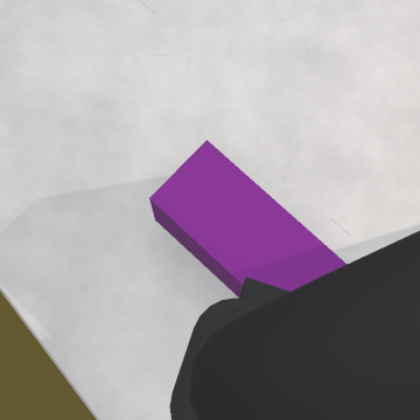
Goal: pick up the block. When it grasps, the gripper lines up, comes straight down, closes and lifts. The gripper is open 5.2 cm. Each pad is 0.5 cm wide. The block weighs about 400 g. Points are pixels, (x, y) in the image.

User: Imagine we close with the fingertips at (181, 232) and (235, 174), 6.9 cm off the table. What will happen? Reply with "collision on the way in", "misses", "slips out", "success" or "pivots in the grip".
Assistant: misses
